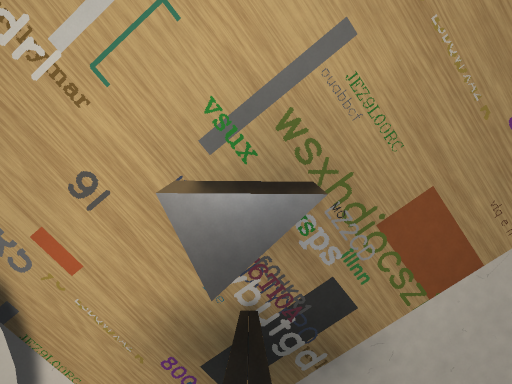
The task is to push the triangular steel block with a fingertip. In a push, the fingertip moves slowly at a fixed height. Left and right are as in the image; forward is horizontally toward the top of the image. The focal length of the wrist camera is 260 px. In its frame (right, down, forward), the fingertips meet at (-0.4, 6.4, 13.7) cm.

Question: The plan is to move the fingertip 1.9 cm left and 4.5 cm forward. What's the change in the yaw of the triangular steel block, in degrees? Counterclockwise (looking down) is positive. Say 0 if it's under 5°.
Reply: -38
